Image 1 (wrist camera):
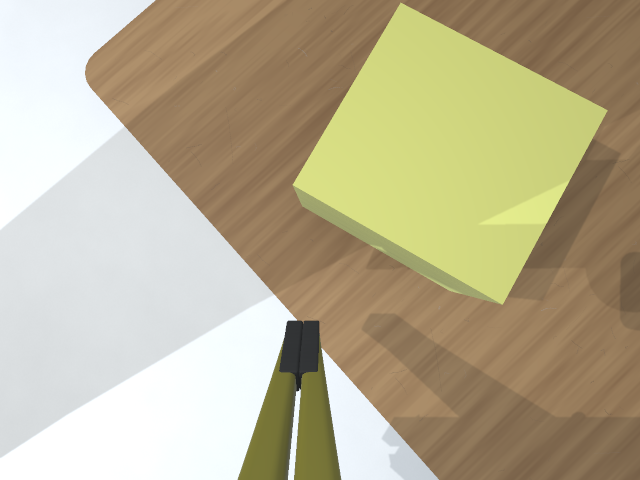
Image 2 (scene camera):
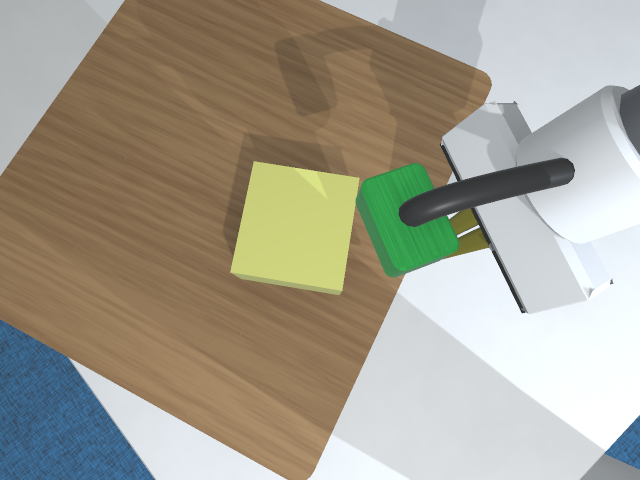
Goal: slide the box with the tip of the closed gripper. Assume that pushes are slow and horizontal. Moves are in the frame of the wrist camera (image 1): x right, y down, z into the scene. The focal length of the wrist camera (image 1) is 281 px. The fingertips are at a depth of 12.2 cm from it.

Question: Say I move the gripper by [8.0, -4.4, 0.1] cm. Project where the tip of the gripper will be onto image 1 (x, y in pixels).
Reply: [487, 229]

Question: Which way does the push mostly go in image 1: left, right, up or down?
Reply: right

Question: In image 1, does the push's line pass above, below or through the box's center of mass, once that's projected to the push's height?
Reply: Below it

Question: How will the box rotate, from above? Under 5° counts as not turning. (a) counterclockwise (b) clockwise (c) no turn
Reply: a

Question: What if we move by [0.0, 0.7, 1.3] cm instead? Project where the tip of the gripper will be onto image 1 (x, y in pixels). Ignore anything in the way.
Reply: [305, 335]

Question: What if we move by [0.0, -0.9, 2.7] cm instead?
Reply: [306, 296]

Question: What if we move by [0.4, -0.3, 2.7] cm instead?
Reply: [314, 307]

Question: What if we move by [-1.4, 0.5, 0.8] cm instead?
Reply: [275, 333]

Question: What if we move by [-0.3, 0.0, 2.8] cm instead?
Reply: [301, 312]

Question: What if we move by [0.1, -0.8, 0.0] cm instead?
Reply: [306, 312]

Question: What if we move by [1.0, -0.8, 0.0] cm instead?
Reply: [325, 312]
